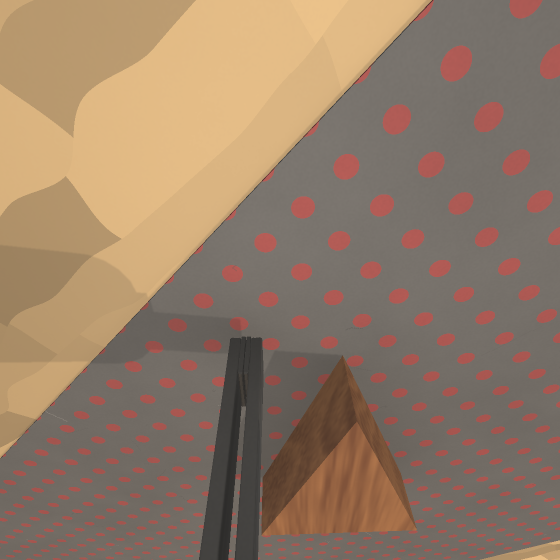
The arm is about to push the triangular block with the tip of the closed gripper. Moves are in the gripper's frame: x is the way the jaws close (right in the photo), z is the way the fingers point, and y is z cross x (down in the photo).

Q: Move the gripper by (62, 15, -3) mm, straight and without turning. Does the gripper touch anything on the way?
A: Yes.

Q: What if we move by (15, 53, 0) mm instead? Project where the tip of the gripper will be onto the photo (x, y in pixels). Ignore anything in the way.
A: (290, 435)

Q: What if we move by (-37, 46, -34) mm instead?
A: (140, 522)

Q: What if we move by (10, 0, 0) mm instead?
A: (276, 353)
